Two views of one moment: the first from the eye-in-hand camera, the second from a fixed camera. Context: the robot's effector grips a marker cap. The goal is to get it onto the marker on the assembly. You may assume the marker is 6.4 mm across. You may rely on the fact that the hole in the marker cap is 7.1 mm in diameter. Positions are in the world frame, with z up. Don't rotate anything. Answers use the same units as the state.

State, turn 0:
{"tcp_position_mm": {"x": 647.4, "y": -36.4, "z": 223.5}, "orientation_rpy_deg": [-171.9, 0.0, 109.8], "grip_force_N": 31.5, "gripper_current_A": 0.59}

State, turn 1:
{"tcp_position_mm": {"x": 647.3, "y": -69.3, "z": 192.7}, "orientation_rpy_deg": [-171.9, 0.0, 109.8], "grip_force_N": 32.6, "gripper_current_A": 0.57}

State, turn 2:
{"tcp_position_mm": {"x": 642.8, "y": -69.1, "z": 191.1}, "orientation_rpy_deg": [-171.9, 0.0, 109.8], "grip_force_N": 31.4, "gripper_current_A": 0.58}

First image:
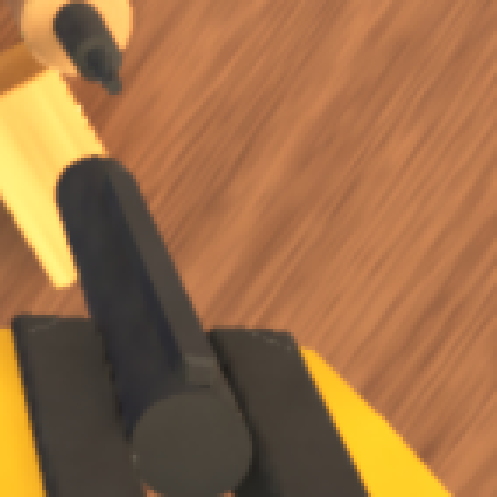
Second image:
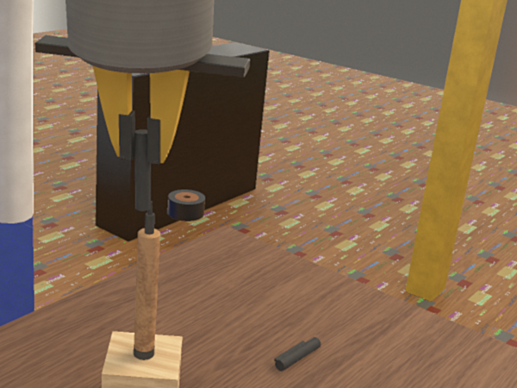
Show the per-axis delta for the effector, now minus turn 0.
{"x": -4.6, "y": -32.7, "z": -32.4}
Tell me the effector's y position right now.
-69.1
